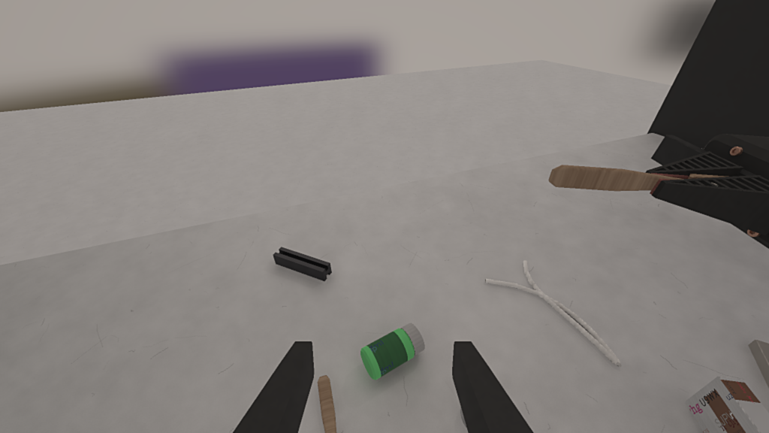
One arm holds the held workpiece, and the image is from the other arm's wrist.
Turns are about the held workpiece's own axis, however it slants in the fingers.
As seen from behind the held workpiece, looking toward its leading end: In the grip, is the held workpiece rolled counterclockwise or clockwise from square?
clockwise

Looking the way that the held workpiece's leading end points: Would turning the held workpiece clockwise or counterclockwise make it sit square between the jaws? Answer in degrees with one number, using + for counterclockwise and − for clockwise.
+8
